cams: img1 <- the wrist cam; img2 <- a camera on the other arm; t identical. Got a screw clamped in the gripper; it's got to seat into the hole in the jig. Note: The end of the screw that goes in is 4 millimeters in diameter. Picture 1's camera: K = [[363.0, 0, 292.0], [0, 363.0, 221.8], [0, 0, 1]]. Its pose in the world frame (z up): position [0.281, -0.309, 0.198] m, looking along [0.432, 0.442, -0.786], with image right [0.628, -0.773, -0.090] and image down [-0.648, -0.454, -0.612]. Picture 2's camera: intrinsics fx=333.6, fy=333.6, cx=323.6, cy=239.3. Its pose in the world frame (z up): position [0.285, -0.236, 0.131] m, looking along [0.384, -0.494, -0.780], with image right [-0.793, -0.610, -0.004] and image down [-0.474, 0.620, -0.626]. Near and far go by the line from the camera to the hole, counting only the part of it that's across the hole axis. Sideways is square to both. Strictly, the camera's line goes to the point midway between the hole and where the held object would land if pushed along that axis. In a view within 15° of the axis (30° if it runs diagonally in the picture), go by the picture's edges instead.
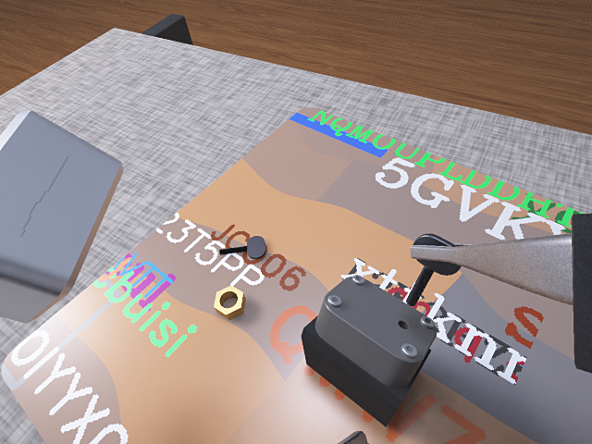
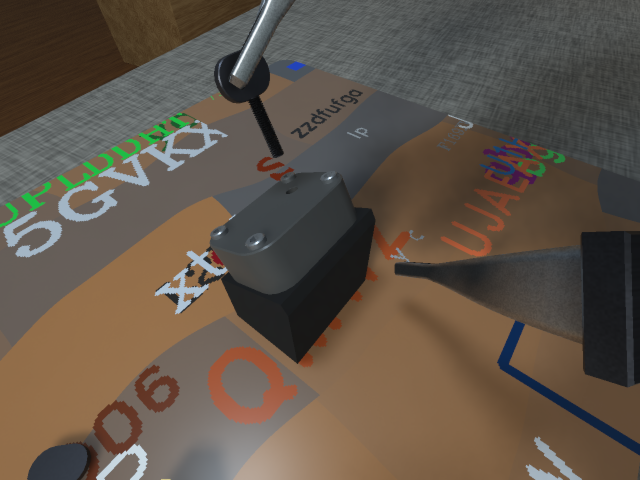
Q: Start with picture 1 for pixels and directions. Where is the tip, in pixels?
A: (410, 302)
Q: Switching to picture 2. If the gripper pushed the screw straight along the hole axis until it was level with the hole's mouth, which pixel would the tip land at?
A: (296, 192)
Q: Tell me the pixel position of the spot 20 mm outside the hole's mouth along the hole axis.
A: (265, 136)
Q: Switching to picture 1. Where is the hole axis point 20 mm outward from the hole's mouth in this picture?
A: (422, 288)
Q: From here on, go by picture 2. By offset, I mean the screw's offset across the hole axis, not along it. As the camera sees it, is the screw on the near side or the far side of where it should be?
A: the near side
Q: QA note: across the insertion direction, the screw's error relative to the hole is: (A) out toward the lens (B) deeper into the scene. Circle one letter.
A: A
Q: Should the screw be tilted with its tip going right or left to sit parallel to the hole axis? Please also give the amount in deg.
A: Right, 2°
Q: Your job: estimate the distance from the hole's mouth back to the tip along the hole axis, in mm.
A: 13.9 mm
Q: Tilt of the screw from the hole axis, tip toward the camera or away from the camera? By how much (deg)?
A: Away, 1°
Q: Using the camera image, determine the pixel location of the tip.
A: (278, 155)
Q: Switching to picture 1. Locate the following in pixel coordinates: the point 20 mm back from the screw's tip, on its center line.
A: (431, 263)
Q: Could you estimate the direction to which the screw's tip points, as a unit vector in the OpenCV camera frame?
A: [-0.21, 0.82, 0.54]
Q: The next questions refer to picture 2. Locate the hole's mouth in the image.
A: (291, 190)
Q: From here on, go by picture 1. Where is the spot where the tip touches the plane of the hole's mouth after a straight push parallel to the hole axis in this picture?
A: (397, 327)
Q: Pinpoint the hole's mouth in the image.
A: (403, 324)
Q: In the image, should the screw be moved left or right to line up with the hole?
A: Right
